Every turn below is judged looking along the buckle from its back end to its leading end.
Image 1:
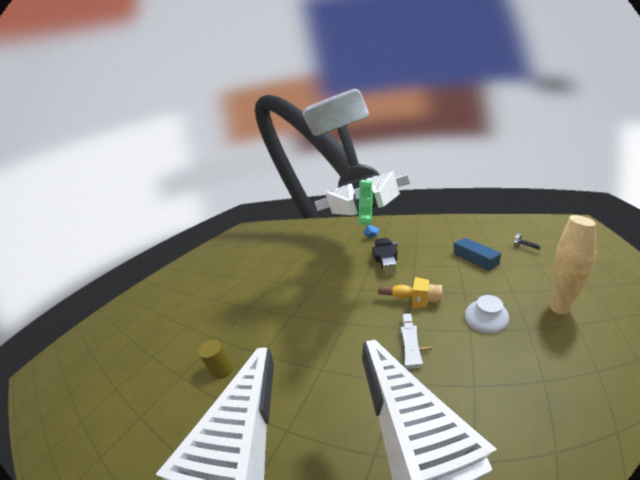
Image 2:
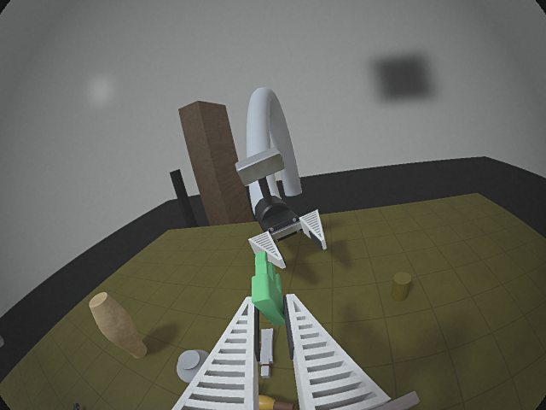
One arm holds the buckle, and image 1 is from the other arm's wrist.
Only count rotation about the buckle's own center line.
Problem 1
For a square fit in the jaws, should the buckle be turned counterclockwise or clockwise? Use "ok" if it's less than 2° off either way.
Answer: clockwise

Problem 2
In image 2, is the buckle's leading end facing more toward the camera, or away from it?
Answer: away

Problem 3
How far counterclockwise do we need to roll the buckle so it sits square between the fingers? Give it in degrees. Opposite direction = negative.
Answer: -18
